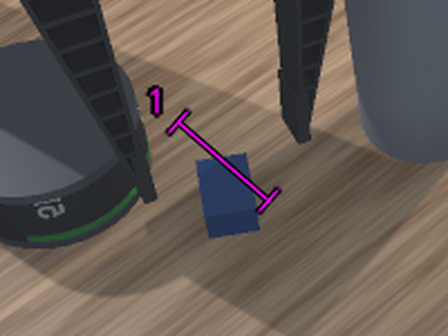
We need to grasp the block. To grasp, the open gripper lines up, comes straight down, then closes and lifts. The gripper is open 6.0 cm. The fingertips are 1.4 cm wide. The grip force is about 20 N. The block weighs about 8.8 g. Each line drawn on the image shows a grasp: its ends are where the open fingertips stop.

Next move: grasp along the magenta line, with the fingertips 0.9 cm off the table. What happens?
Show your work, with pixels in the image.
Open fingertips: (178, 122) and (268, 200)
Way in: a finger hits the block at (253, 202).
Answer: A finger hits the block on the way in.
